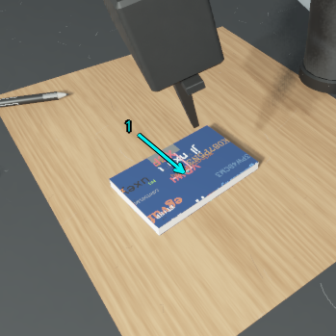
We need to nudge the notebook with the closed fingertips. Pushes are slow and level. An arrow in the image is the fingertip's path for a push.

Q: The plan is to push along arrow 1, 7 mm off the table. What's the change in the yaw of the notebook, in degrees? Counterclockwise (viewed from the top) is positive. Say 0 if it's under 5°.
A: 0
